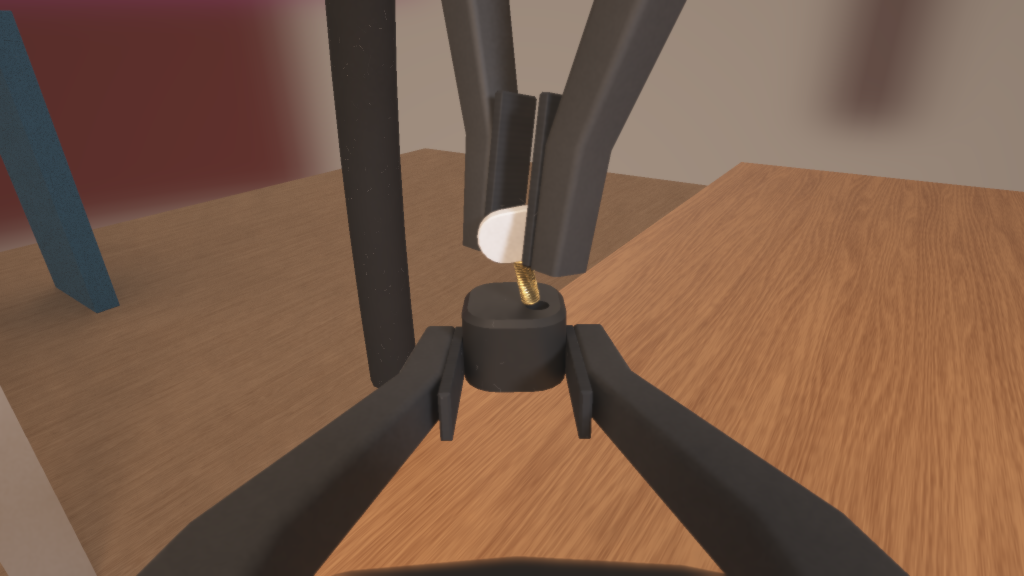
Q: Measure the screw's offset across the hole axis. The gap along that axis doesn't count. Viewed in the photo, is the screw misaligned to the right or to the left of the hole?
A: Left
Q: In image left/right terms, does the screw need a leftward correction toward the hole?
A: No
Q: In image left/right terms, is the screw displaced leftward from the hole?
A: Yes
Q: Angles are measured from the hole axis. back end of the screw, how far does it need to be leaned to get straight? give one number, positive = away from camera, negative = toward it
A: +9.5°
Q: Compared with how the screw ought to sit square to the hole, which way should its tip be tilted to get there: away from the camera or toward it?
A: Toward it
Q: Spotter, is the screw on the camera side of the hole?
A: No
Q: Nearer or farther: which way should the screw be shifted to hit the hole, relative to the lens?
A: Nearer
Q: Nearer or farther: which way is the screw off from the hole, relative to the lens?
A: Farther
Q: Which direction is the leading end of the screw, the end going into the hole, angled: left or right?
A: right
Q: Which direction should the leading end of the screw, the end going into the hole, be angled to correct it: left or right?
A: left
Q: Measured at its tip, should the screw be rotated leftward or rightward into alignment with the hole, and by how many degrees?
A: Leftward, 10.2°
